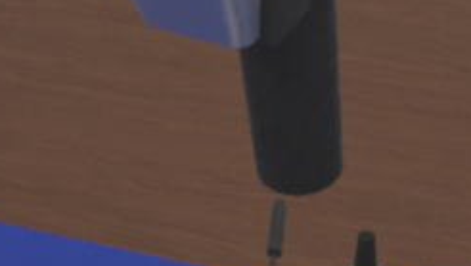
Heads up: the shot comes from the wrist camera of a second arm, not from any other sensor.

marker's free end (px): [366, 235]
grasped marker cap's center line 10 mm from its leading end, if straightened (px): [297, 94]
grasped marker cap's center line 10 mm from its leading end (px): [293, 100]
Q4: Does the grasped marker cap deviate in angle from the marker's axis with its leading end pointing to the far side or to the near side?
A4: far side
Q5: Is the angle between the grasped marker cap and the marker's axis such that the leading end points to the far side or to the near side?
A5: far side
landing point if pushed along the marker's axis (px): [300, 184]
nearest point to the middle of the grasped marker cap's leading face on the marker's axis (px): [367, 217]
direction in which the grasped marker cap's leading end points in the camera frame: [0.05, 0.60, 0.80]
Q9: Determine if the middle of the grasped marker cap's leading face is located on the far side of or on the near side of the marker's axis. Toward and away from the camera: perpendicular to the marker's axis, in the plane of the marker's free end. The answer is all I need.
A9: far side
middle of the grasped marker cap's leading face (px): [300, 167]
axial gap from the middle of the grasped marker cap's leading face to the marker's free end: 3 mm
